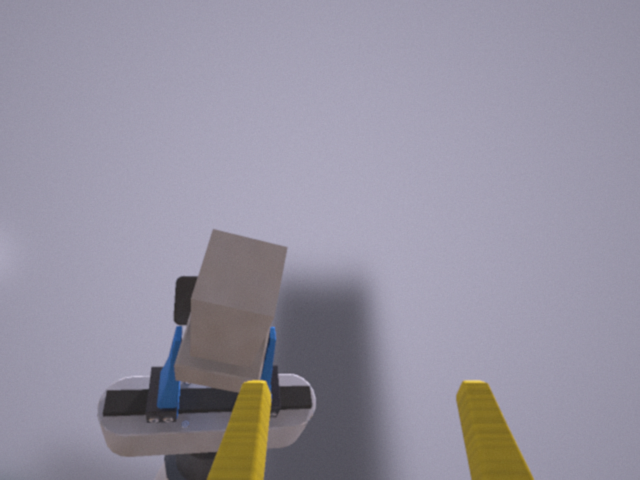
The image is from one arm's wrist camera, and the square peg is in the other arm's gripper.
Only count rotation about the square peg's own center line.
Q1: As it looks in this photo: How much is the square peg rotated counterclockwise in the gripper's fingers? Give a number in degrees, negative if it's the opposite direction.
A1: -12

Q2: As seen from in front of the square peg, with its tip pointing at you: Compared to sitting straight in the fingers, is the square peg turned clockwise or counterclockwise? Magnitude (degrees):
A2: 12° clockwise

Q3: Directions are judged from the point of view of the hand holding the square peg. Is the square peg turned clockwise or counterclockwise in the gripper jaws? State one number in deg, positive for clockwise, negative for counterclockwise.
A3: -12

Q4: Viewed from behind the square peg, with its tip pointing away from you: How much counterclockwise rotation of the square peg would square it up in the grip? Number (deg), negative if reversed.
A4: -12
